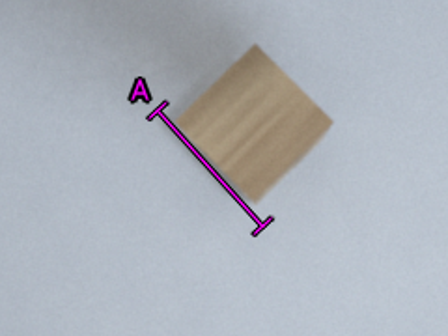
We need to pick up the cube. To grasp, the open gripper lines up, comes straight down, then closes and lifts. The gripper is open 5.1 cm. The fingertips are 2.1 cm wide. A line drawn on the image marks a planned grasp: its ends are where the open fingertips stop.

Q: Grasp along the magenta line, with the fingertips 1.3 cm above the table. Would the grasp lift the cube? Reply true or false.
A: true
